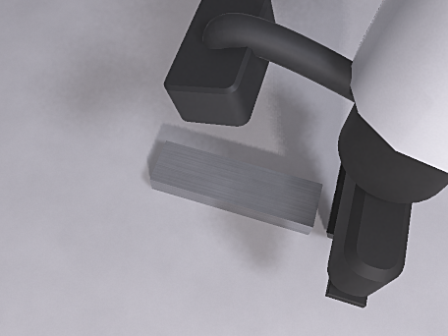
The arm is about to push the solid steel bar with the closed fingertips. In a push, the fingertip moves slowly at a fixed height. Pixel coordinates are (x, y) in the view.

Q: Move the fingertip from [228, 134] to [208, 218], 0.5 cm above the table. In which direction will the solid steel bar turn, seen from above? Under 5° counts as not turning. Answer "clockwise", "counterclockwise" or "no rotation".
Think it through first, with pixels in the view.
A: In the view, it goes mostly down.
The center of mass is at [235, 186].
The push's line passes left of the center of mass.
Pushing down, left of the center of mass, turns it counterclockwise.
Answer: counterclockwise
